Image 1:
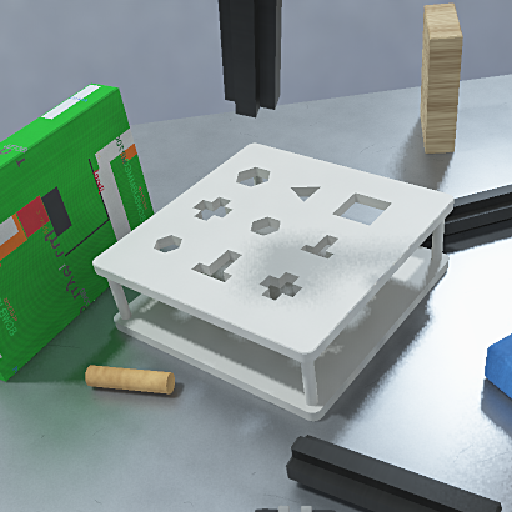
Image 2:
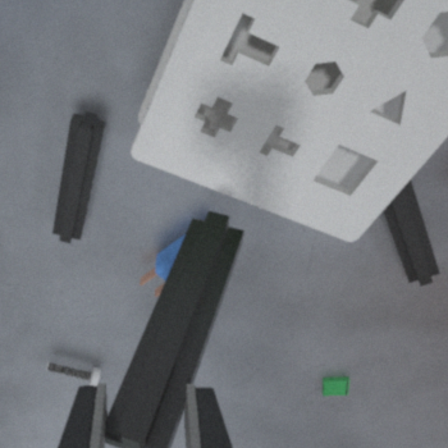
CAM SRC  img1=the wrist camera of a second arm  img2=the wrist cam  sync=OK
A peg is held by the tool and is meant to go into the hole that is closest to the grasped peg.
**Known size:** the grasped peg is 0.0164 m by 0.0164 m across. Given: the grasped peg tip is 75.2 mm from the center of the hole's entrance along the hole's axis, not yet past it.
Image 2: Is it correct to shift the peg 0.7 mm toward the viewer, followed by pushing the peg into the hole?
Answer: No. That move goes the wrong way. Swing the peg's rear end 17° to the right and 10° toward the viewer, pivoting on its leading end. Roll it 21° clockwise, as seen from its rear end. Move the peg 0.7 mm away from the viewer. Then guide it straight in.
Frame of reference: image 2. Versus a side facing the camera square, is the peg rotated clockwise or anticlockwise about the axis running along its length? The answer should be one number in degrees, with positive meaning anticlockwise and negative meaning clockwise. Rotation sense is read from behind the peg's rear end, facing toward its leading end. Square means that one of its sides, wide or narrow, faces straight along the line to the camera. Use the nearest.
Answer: +10
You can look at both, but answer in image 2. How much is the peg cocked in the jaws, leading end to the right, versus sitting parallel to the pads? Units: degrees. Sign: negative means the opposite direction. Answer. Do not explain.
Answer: +20
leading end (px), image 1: (252, 100)
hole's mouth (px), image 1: (280, 286)
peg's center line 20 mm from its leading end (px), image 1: (251, 46)
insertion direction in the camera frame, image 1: [0.10, 0.69, 0.72]
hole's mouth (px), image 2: (216, 117)
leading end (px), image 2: (218, 228)
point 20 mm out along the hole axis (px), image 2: (216, 142)
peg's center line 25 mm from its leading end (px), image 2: (193, 291)
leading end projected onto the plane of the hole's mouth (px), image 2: (217, 116)
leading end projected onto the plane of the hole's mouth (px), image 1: (279, 285)
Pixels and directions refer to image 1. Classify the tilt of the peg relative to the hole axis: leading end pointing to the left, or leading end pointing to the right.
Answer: left
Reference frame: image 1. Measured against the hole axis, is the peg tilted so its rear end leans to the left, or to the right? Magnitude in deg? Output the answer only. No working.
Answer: 5° right
